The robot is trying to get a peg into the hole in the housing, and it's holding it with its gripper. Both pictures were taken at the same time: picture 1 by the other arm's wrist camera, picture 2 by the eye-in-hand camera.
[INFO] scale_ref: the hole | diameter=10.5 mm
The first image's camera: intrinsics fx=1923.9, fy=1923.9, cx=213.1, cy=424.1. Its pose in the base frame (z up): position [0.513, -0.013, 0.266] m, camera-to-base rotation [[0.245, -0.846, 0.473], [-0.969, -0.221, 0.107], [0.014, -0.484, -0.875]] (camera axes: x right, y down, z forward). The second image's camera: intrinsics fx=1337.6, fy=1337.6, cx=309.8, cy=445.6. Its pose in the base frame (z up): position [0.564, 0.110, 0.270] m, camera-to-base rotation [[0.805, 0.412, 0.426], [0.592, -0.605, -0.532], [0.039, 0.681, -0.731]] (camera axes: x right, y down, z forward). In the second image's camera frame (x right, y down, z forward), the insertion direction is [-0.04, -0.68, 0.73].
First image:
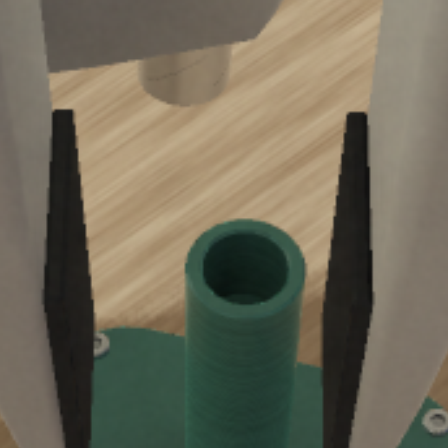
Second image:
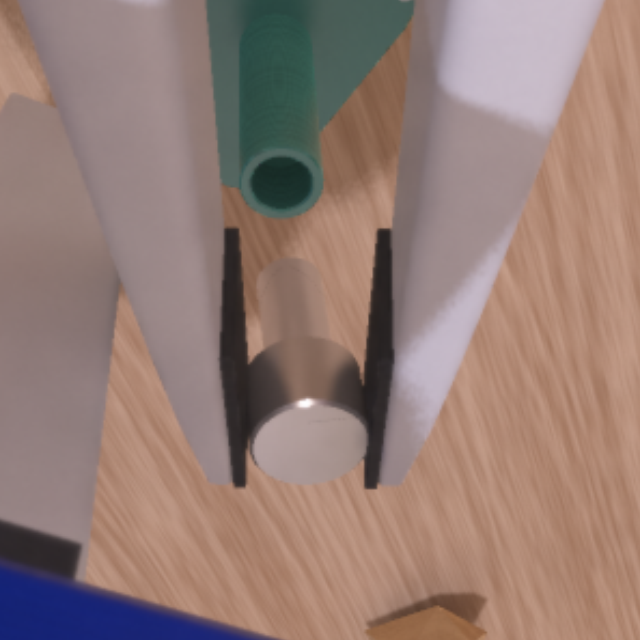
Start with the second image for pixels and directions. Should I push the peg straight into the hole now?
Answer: Not yet. Swing the peg's rear end 3.1° left and 4.0° closer to the camera, pivoting on its tip. Shift the peg 8.1 mm farther from the camera. Then guide it straight in.
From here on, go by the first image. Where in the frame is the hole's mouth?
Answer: (245, 266)
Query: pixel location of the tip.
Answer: (182, 81)
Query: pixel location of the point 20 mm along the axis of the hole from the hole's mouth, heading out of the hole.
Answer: (250, 167)
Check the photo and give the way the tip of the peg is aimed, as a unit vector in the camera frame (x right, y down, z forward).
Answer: [-0.06, 0.55, 0.83]
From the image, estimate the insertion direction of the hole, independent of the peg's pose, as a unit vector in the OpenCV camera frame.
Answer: [-0.01, 0.48, 0.87]
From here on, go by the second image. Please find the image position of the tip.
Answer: (288, 277)
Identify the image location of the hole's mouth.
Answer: (281, 184)
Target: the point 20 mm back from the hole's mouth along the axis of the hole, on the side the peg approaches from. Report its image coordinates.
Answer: (284, 251)
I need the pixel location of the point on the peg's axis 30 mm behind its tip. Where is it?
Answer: (307, 423)
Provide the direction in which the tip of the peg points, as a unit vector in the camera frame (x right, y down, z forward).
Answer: [-0.10, -0.73, 0.68]
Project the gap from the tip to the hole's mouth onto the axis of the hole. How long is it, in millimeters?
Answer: 38.3 mm
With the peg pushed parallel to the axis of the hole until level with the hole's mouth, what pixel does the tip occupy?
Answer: (282, 142)
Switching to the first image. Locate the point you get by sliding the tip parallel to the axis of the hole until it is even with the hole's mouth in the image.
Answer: (182, 285)
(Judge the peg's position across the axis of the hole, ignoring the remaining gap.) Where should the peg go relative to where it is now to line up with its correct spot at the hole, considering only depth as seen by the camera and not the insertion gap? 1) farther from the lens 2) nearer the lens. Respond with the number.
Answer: 1
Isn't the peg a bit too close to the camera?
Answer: Yes
